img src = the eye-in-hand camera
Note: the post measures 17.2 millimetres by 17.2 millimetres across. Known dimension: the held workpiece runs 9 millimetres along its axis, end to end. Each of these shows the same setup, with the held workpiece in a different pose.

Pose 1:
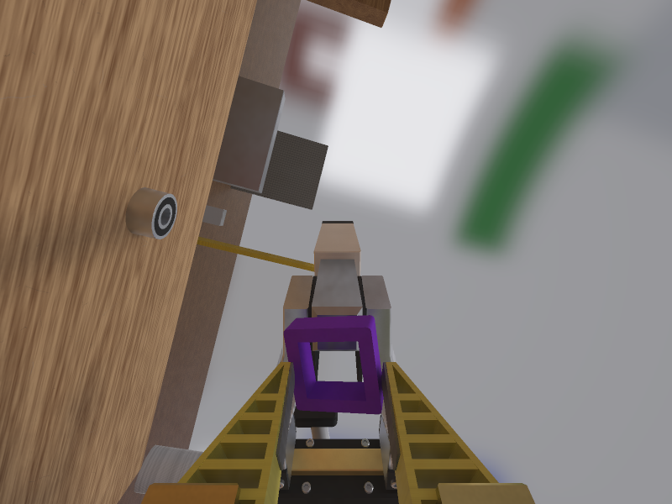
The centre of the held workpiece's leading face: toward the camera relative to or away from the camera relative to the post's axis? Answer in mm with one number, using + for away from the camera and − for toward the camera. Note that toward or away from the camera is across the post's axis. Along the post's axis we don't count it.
4.7

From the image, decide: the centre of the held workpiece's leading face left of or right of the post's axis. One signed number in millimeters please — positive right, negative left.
0.5

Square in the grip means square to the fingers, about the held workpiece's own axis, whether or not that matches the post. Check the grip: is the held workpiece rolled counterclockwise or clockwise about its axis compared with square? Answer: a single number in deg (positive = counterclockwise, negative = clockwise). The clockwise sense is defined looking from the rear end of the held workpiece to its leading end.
8

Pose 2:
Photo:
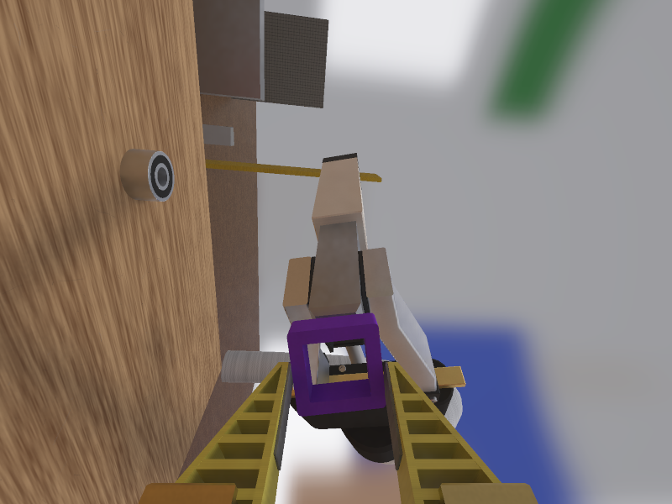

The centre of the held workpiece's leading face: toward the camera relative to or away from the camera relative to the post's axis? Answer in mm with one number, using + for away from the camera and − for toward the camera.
5.0

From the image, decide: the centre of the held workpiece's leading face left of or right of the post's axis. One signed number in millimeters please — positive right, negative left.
-0.2

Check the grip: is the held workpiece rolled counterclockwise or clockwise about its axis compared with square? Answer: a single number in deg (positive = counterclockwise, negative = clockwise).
6
